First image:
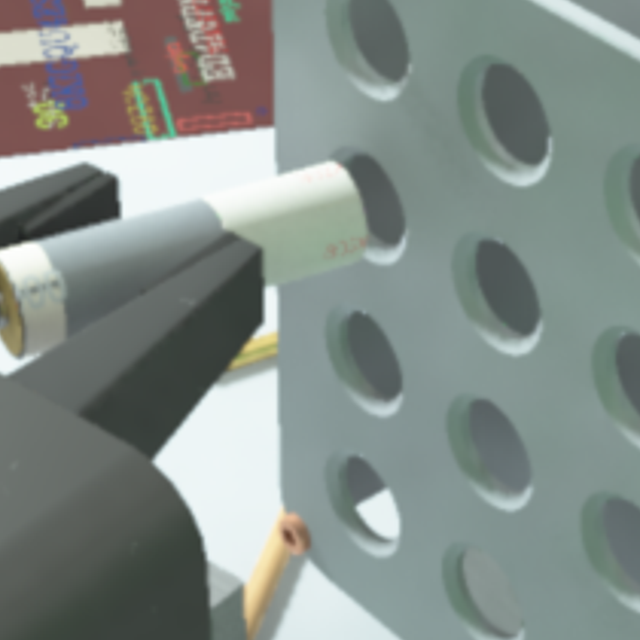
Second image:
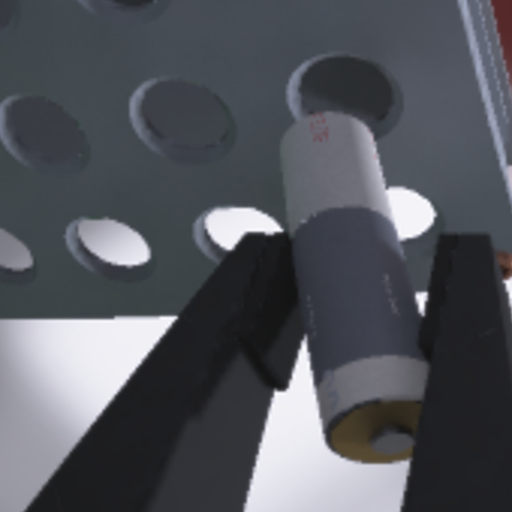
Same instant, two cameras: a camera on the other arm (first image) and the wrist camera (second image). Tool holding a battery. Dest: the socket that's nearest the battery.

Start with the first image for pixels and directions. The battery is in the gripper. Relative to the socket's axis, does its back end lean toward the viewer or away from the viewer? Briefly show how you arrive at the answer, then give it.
If it were straight, the battery would be seen about 58° from end-on
It's seen about 66° from end-on
Its back end leans 66 - 58 = 8° away from the viewer, so its tip points toward the viewer
=> away

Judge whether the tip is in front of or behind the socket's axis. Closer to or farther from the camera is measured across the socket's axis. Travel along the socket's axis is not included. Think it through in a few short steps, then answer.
The first image: tip at [344, 212], socket at [365, 205]
The second image: tip at [327, 148], socket at [345, 100]
Let g be the gap along the axis, d the offset away from the first image's camera, and s the offset downward in the first image
s ≈ -0.4 mm
In the first image it looks 3.0 mm out along the axis: 0.84 g + 0.54 d = 3.0
In the second image it looks 7.5 mm out along the axis: 0.63 g - 0.69 d - 0.35 s = 7.5
Solving: g = 6.6 mm, d = -4.7 mm
=> in front

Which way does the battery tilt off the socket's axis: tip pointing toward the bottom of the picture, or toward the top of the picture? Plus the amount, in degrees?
8 deg down
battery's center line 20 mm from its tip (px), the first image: [213, 248]
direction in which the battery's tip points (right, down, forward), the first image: [0.85, -0.22, 0.49]
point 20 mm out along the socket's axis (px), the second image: [334, 192]
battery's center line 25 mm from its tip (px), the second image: [351, 271]
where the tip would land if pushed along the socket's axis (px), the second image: [331, 120]
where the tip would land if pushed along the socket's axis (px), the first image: [380, 195]

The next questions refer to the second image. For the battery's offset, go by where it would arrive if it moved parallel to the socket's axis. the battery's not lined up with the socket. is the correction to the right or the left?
to the right

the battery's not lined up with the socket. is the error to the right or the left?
to the left
